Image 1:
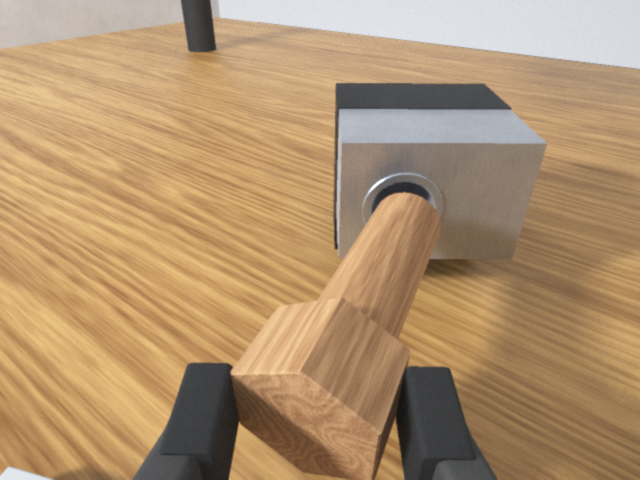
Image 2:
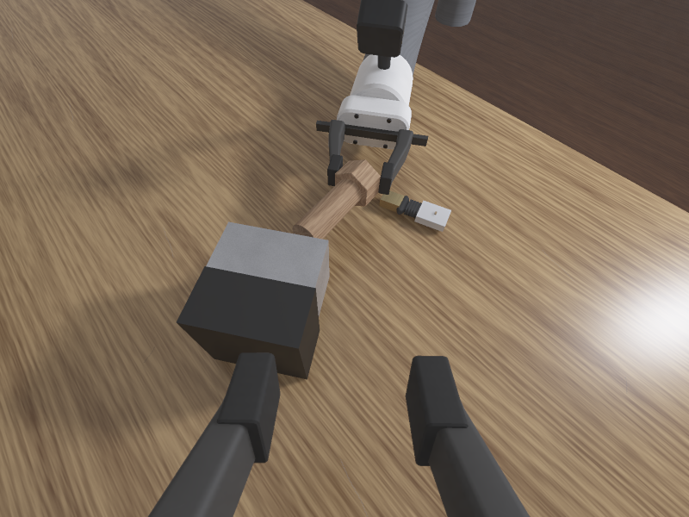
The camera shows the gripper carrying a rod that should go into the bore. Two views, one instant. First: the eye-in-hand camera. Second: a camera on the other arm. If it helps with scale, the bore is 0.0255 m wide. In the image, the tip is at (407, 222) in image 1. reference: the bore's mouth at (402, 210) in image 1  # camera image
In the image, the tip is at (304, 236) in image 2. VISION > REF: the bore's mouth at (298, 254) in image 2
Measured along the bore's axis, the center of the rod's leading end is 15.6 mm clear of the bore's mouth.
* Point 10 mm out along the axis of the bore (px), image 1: (406, 223)
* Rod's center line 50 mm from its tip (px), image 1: (363, 308)
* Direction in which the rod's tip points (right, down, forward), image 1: [0.41, -0.54, 0.74]
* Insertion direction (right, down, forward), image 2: [-0.20, 0.82, -0.53]
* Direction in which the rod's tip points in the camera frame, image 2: [-0.57, 0.66, -0.48]
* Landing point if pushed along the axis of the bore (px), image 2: (299, 251)
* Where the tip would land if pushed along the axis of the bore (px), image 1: (401, 202)

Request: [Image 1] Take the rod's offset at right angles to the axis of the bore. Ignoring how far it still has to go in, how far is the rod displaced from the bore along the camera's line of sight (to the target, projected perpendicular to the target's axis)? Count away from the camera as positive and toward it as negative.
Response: -4.0 mm

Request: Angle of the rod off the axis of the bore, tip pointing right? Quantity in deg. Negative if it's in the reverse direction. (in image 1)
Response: +22.7

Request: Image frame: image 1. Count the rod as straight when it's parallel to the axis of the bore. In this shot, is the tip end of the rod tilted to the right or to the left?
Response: It's tilted to the right.

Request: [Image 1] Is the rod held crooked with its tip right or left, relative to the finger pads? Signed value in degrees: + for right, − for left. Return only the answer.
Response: +23.4
